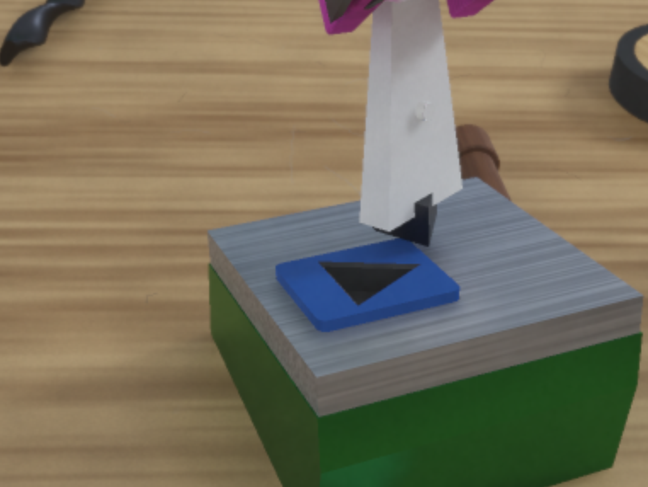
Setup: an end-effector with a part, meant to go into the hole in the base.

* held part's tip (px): [413, 231]
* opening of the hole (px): [365, 276]
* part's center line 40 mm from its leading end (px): [407, 45]
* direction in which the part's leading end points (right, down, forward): [0.05, 0.88, 0.48]
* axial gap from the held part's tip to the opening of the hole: 0.3 mm
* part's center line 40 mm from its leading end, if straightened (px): [411, 44]
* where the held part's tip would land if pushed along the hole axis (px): [413, 233]
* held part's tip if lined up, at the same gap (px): [365, 275]
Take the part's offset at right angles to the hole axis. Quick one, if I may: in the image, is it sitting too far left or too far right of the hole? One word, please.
right
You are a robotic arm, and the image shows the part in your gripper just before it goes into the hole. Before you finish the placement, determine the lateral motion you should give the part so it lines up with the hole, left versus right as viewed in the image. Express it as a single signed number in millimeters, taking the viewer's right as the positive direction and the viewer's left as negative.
-9.9 mm
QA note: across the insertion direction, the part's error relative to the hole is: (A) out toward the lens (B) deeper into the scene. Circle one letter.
B
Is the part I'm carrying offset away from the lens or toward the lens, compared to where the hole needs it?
It's offset away from the lens.
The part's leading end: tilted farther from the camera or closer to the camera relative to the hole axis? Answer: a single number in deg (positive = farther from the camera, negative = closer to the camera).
0.5
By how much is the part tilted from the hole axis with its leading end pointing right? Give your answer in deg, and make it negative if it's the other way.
1.1
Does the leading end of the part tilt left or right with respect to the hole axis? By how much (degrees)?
right, 1.1 degrees
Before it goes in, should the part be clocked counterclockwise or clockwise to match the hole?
clockwise
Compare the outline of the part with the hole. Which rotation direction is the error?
Counterclockwise
